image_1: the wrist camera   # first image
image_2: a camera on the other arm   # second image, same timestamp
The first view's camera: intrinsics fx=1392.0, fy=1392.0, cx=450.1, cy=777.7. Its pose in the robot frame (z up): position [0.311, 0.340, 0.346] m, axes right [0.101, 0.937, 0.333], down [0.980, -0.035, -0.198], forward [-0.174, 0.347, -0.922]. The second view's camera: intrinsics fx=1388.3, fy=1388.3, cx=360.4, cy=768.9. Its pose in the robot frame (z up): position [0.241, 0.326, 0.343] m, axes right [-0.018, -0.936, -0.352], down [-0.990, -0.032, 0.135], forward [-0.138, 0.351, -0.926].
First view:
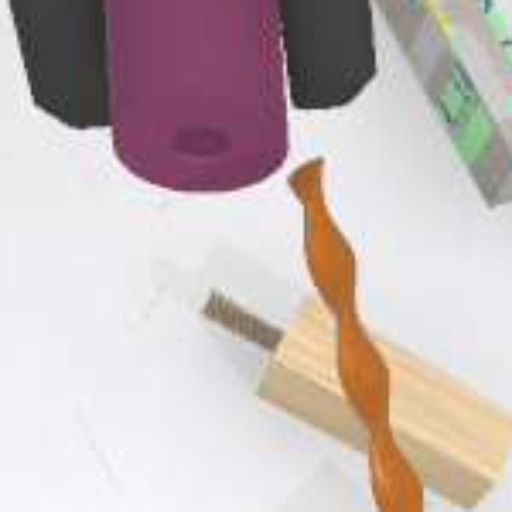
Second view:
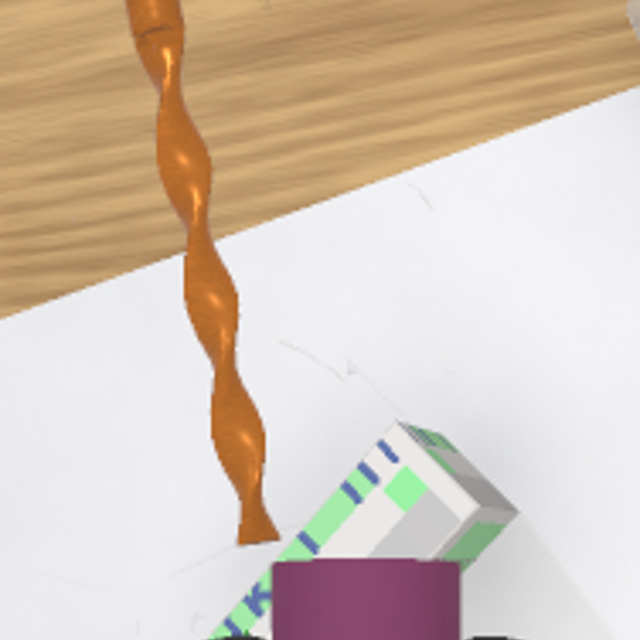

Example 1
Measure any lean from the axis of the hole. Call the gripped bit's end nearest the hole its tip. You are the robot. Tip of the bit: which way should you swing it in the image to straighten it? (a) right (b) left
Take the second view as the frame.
b

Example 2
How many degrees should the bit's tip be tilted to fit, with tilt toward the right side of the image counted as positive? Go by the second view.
-11.1°

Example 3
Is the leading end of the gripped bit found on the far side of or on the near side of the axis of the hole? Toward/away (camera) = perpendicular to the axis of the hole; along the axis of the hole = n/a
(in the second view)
far side
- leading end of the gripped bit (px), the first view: (305, 170)
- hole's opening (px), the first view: (201, 146)
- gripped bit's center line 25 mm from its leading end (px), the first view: (389, 463)
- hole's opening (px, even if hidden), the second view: (366, 564)
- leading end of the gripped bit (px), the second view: (259, 542)
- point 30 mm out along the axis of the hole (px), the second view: (367, 132)
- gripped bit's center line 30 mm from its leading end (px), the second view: (177, 127)
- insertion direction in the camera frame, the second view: [0.00, 1.00, 0.09]
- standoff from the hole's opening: 1.7 mm
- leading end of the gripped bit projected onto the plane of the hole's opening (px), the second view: (259, 565)
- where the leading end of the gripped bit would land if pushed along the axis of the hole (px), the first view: (303, 151)
